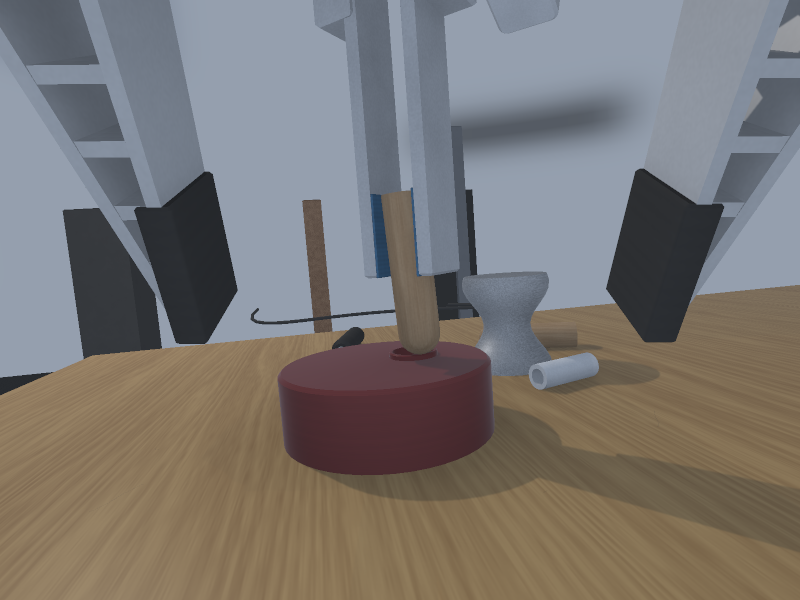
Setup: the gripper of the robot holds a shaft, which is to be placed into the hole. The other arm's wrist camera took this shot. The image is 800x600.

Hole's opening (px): [412, 350]
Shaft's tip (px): [421, 353]
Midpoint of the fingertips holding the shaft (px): [412, 274]
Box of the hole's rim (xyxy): [392, 345, 433, 354]
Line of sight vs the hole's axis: 78 degrees
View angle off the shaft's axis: 76 degrees
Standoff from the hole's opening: 0.2 mm
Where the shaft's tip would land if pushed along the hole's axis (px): [421, 353]
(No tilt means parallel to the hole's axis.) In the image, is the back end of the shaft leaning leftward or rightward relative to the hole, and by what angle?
Leftward, 3°
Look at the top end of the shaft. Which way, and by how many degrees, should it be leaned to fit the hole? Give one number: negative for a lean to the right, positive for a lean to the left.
-3°
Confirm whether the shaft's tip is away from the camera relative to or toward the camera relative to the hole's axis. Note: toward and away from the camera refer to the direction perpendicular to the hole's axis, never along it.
Toward
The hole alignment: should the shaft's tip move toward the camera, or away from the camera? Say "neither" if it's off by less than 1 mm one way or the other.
Away
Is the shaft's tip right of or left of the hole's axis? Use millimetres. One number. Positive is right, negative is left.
3.0
